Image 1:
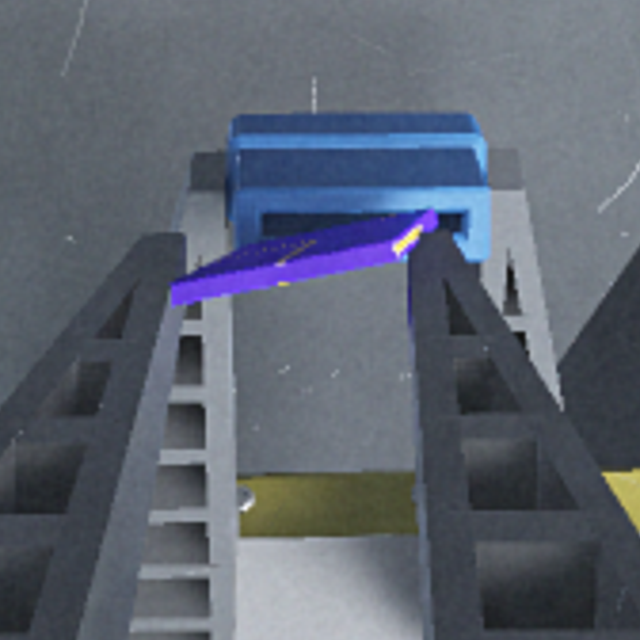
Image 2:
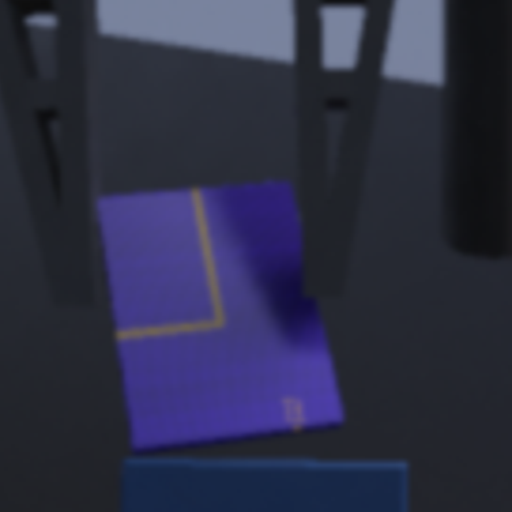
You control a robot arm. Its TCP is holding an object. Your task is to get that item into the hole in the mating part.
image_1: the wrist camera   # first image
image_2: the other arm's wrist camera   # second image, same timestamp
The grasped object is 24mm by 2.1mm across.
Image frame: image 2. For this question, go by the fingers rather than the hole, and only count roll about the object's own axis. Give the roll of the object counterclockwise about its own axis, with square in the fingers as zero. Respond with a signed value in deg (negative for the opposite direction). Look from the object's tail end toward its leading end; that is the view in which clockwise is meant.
12

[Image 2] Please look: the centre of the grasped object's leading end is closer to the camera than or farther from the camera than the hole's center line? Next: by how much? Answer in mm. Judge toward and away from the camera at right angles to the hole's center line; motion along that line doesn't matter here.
farther, 0.2 mm

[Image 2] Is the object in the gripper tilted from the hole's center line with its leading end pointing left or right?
right

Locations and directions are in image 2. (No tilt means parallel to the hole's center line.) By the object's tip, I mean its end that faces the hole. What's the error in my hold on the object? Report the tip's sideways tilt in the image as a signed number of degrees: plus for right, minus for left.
12°

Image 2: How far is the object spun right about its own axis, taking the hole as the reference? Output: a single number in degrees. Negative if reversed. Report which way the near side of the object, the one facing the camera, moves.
14

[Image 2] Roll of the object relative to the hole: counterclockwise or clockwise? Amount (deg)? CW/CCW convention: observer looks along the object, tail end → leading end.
counterclockwise, 14°

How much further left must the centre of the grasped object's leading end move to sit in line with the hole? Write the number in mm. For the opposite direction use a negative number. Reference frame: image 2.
-3.0

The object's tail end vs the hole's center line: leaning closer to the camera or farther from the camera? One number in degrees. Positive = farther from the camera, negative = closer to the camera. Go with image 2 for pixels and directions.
18

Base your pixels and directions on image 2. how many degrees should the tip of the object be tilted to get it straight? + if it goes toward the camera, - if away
-18°
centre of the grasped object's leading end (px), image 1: (339, 235)
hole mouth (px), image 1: (362, 226)
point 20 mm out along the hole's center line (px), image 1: (372, 303)
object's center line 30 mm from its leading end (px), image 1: (285, 270)
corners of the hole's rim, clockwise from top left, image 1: (260, 215), (464, 213), (464, 237), (260, 239)
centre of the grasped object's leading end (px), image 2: (240, 438)
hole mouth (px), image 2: (266, 461)
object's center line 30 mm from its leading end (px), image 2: (196, 207)
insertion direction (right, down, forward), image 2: [-0.02, 0.98, -0.19]
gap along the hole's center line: 2.4 mm
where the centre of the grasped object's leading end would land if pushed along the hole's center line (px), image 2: (239, 460)
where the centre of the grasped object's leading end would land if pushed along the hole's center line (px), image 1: (338, 226)

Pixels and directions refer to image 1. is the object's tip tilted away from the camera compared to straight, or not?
yes

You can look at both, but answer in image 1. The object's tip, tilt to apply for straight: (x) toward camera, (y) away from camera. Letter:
x
